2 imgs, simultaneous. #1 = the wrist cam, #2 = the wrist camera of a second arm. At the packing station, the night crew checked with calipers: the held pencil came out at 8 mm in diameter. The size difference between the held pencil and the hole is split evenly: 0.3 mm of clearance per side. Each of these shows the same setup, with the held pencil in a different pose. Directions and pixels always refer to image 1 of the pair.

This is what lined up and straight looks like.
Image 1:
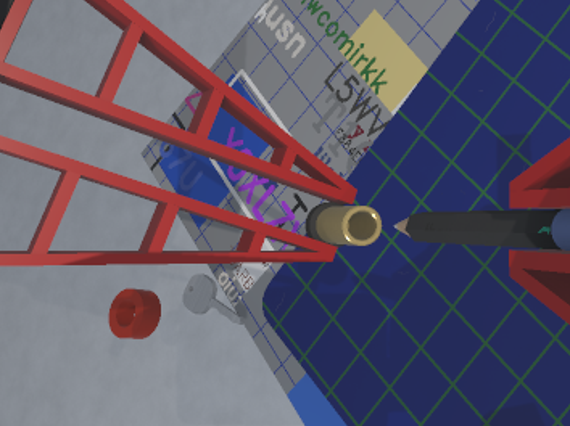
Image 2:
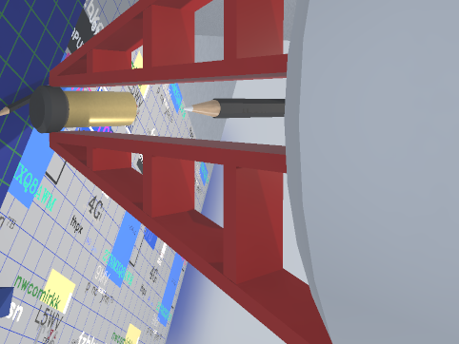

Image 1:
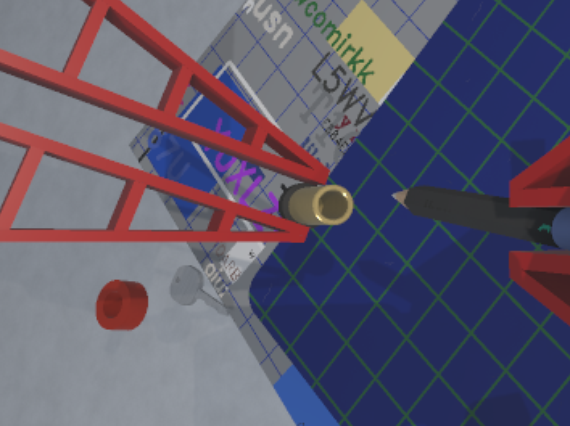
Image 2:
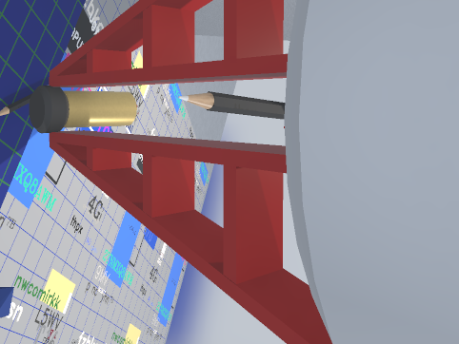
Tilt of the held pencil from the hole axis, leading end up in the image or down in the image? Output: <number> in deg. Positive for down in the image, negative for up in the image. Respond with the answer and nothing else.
-6

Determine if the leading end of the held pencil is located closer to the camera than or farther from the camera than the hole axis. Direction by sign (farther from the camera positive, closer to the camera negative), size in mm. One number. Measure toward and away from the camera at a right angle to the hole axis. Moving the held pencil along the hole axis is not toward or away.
7

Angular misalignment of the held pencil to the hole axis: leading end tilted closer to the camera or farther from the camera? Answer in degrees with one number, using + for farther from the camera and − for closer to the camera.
0
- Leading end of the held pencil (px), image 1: [393, 195]

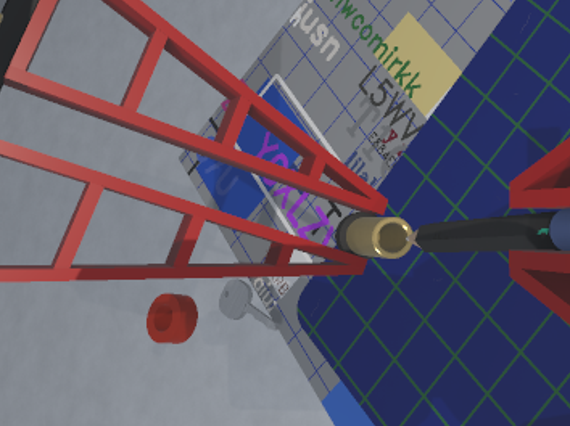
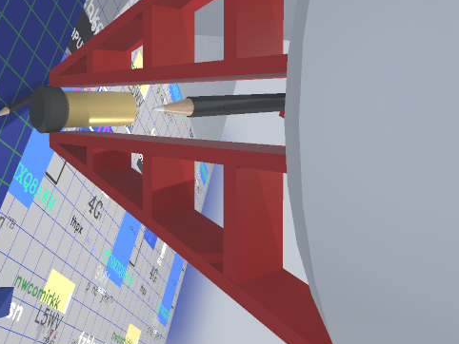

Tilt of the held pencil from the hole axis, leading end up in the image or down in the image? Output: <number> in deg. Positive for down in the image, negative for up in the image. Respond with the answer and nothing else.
2

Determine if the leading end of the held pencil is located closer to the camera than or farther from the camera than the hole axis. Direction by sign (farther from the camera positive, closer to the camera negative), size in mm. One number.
0
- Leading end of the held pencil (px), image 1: [407, 238]

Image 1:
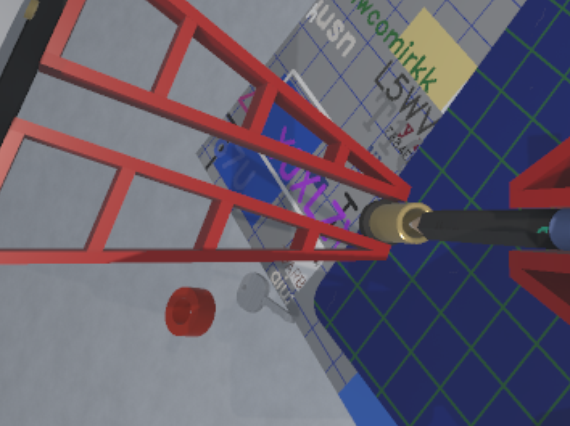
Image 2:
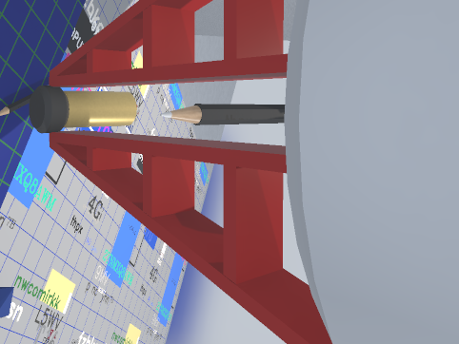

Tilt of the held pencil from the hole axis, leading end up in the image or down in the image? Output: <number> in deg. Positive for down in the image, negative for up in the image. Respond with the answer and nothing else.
0

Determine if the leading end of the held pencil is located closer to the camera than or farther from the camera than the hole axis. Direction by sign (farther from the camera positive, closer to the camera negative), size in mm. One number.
-6

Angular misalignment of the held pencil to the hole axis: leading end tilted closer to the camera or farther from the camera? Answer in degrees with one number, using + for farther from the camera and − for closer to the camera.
0
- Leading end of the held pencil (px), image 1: [410, 224]

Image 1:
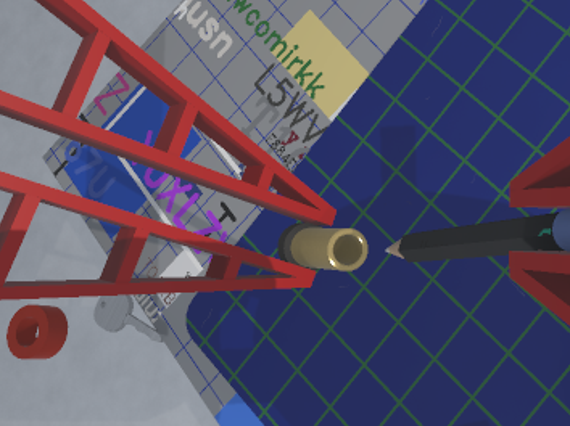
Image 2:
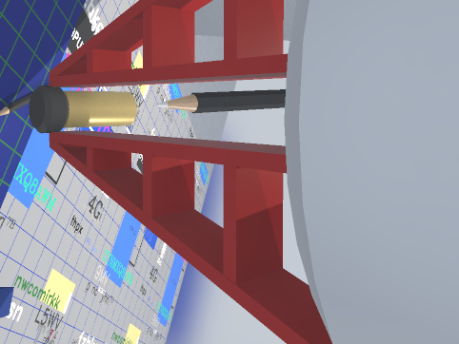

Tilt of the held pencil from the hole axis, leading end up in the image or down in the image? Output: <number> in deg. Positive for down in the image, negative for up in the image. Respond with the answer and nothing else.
4

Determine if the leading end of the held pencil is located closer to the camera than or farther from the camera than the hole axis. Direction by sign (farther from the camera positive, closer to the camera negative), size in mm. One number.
3

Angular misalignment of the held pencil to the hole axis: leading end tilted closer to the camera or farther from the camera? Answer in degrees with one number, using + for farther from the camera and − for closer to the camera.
5
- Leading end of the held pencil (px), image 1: [386, 250]
